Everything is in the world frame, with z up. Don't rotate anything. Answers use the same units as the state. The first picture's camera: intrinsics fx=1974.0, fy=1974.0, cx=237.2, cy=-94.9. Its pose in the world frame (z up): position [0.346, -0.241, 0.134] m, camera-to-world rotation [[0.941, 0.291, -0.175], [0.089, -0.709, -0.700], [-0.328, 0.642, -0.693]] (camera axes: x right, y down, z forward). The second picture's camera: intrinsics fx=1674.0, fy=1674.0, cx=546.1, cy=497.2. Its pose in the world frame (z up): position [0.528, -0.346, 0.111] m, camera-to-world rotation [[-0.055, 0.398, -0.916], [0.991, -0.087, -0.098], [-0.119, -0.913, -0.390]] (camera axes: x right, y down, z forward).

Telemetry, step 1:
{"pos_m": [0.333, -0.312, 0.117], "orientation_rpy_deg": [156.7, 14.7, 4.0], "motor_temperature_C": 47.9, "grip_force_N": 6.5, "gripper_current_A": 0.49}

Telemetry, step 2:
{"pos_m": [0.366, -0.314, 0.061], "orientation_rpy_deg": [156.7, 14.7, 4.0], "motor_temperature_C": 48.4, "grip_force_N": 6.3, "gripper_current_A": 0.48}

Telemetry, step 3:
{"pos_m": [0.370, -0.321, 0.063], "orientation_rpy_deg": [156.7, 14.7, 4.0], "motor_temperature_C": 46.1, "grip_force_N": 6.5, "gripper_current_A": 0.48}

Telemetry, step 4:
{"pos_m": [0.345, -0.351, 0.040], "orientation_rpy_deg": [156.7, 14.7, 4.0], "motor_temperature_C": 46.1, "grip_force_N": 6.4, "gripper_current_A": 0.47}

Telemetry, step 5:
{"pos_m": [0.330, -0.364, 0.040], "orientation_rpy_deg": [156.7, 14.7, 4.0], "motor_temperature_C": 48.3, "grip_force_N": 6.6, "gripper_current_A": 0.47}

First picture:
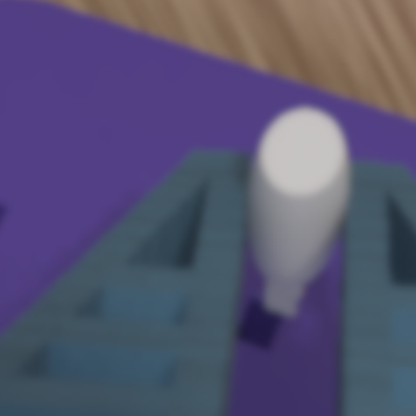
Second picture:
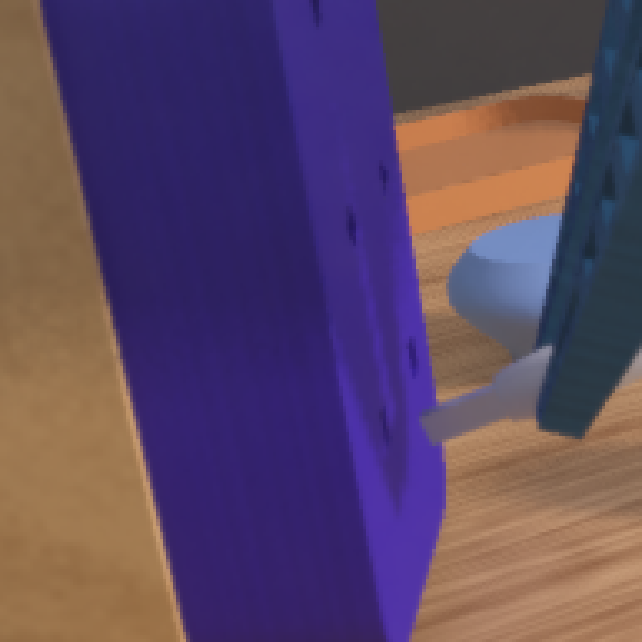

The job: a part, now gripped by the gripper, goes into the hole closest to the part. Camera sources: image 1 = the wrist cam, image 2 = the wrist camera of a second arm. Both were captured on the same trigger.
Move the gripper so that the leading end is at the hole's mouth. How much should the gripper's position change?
[-0.002, -0.006, 0.000]
